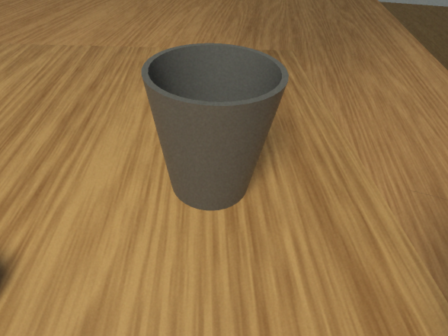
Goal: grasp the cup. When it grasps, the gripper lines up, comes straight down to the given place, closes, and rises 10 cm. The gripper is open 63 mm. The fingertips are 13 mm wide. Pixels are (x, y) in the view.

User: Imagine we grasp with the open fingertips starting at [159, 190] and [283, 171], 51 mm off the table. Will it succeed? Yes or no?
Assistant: No
